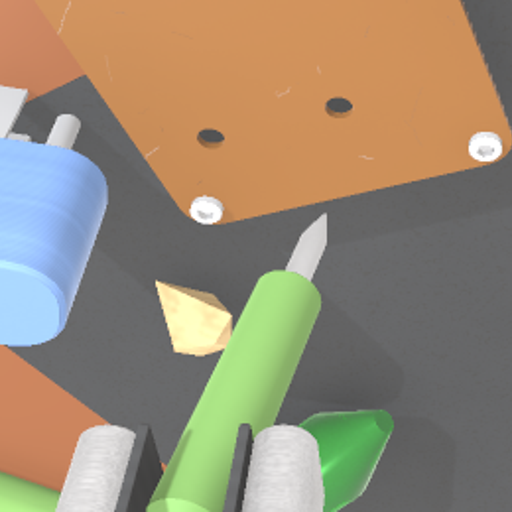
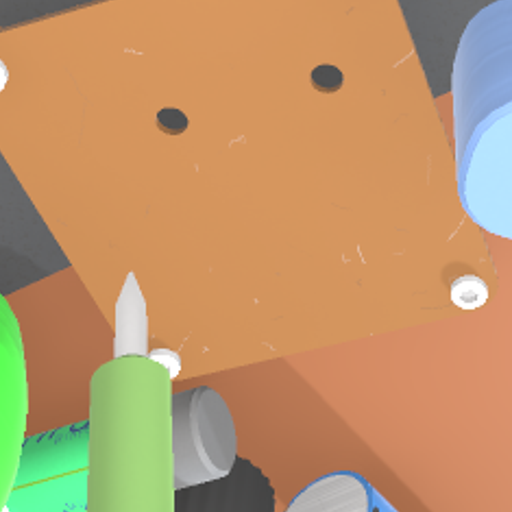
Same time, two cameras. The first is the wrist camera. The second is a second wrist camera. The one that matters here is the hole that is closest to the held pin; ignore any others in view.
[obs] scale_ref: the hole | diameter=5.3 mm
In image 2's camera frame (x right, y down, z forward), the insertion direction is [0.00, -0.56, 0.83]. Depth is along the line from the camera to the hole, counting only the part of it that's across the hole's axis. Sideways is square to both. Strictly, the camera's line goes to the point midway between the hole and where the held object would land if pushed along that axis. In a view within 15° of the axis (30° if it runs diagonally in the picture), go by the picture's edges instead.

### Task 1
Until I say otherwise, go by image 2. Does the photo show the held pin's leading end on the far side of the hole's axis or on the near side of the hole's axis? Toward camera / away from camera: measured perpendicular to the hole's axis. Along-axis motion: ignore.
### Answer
far side
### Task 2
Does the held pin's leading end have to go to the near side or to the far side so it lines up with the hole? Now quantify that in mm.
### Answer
5 mm to the near side
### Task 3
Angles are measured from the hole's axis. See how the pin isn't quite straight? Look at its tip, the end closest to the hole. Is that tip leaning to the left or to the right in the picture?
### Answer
Left
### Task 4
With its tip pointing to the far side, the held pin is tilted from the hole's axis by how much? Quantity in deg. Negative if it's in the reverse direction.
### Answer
-4
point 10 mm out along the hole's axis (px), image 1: (334, 145)
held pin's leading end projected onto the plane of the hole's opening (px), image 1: (341, 88)
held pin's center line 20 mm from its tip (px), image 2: (130, 390)
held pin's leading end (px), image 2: (130, 273)
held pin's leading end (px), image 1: (325, 214)
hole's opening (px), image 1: (339, 108)
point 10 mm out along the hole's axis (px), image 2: (160, 157)
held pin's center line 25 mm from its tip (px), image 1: (273, 328)
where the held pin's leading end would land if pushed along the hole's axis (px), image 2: (169, 146)
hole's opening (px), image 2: (171, 121)
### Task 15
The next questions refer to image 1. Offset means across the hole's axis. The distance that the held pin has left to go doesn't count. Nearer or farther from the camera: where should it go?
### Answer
farther
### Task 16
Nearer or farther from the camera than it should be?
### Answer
nearer
